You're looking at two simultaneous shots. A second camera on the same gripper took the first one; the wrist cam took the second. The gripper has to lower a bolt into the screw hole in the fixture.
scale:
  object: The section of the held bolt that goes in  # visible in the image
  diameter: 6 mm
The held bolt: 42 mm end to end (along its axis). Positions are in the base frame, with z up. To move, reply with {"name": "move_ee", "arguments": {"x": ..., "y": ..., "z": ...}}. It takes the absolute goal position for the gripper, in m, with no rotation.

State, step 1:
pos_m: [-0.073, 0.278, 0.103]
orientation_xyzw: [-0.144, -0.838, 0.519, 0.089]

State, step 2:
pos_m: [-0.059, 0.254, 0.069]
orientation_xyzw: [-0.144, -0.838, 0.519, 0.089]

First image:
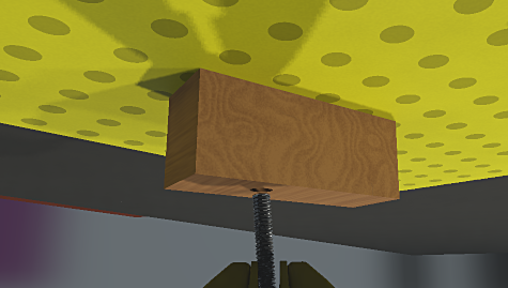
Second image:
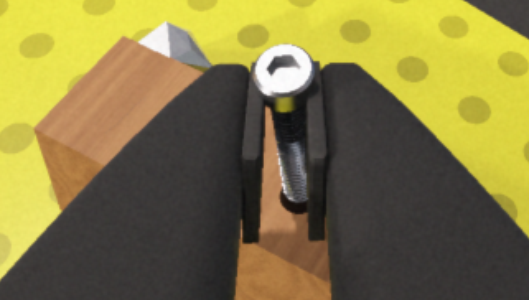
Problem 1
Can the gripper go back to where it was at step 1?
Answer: {"name": "move_ee", "arguments": {"x": -0.073, "y": 0.278, "z": 0.103}}
